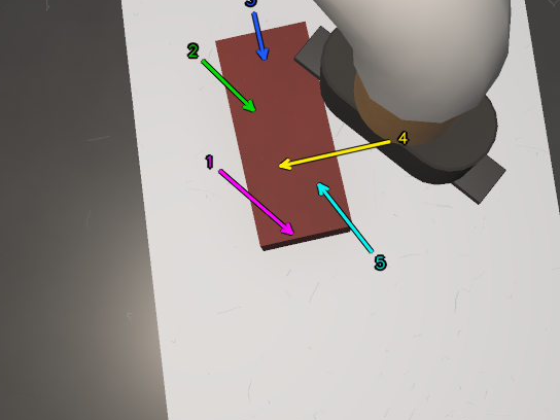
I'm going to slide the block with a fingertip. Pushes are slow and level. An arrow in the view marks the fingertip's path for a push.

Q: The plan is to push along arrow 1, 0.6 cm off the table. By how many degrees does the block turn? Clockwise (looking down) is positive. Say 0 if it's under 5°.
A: -20
